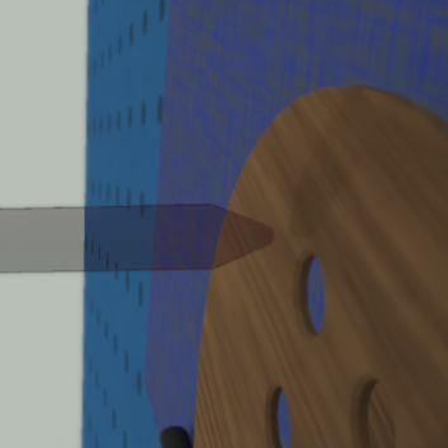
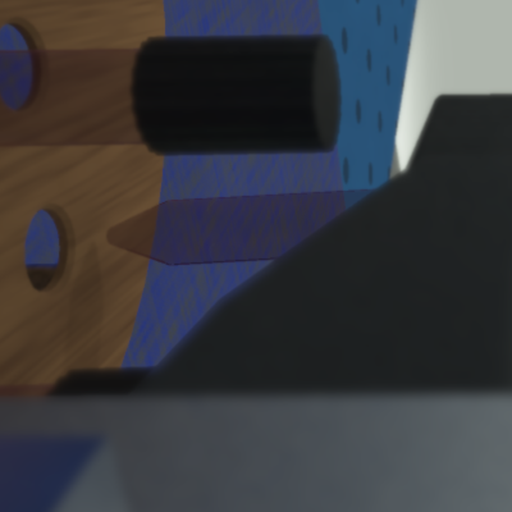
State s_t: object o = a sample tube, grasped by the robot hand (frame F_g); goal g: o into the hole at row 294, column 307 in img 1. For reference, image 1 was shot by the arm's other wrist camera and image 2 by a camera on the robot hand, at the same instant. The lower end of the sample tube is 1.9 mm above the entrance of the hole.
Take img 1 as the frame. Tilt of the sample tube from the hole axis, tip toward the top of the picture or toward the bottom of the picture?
Up

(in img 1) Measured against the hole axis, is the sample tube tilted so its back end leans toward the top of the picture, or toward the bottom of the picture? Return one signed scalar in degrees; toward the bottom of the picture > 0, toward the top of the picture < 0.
2

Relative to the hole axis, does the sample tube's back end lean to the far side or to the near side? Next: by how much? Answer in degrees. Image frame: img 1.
1° to the far side

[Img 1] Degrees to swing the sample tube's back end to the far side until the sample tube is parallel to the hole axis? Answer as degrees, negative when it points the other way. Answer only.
-1
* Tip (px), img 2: (110, 236)
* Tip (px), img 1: (271, 235)
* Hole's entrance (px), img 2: (51, 250)
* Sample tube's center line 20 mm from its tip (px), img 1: (108, 238)
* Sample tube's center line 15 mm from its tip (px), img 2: (233, 229)
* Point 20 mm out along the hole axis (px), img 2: (232, 245)
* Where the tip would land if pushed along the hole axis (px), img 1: (287, 235)
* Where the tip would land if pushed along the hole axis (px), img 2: (94, 236)

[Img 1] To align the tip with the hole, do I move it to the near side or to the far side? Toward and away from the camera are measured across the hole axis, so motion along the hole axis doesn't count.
Near side

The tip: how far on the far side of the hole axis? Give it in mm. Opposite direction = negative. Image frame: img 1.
6.9

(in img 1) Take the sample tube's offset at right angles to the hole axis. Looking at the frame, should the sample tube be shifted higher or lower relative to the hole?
Lower

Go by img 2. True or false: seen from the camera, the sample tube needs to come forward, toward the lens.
True

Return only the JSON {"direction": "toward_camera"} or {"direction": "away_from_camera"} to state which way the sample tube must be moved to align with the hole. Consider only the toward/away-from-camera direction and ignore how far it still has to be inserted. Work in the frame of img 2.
{"direction": "toward_camera"}
